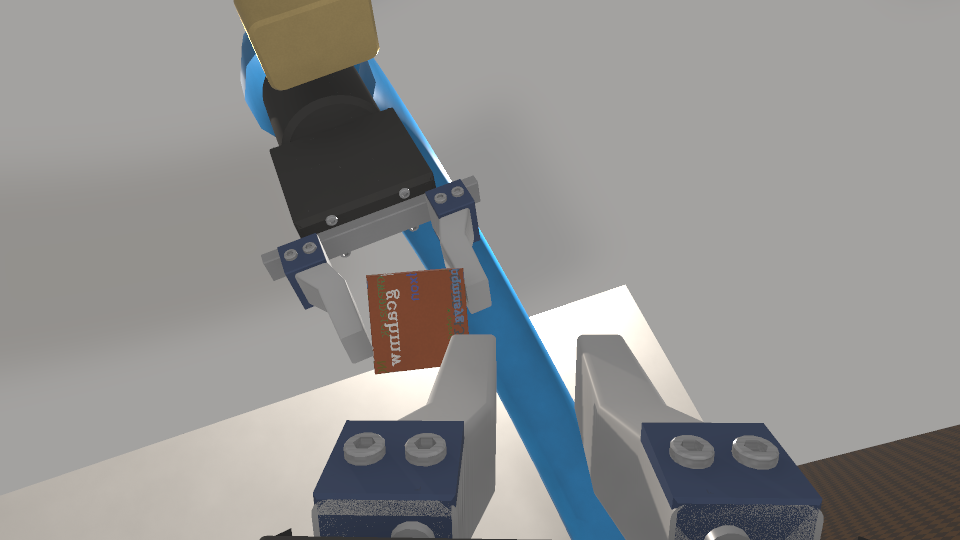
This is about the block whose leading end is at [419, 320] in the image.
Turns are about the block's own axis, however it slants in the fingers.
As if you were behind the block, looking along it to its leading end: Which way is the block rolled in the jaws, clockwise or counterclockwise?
counterclockwise
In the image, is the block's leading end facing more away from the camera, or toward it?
toward
